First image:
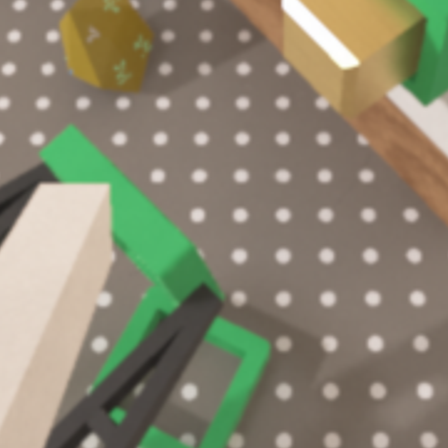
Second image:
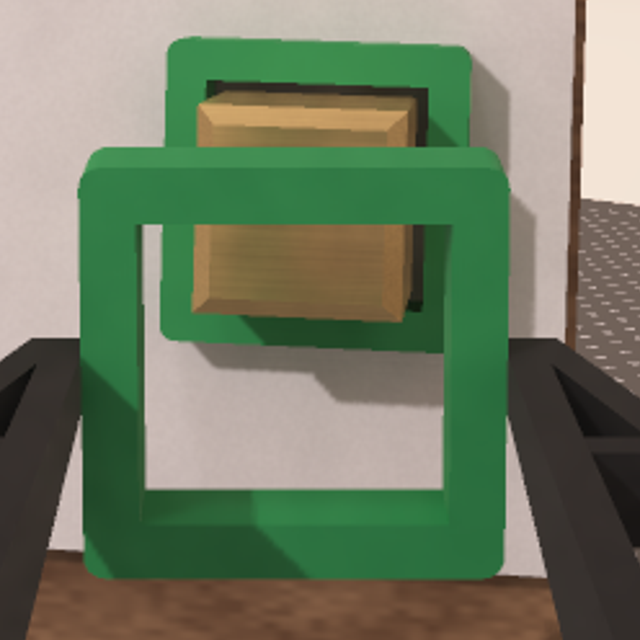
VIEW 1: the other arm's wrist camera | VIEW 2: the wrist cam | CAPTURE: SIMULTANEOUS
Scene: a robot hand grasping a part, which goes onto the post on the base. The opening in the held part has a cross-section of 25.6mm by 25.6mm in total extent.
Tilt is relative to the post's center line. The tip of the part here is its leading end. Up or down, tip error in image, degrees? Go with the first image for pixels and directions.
Up 8°

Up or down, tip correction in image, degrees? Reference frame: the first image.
Down 8°

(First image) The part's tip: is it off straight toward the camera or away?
Toward, by 5°.

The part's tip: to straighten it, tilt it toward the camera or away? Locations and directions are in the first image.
Away, by 5°.

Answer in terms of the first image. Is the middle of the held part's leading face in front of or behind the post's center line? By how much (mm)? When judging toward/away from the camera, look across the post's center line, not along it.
4 mm behind

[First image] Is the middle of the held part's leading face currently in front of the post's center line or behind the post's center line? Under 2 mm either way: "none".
behind

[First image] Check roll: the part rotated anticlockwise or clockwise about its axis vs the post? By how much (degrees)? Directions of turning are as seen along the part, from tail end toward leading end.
1° anticlockwise
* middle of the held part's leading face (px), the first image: (151, 213)
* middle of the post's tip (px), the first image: (311, 61)
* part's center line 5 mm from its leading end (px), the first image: (132, 232)
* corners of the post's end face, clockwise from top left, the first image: (283, 6), (343, 67), (339, 113), (283, 55)
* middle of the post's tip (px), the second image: (297, 214)
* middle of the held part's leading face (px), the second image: (294, 345)
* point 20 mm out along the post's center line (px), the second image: (277, 239)
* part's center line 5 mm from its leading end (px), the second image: (294, 364)
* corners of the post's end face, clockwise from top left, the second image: (213, 124), (387, 131), (382, 305), (208, 298)
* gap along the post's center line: 44 mm
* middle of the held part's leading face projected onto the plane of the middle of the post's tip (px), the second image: (335, 271)
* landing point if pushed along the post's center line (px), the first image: (324, 89)
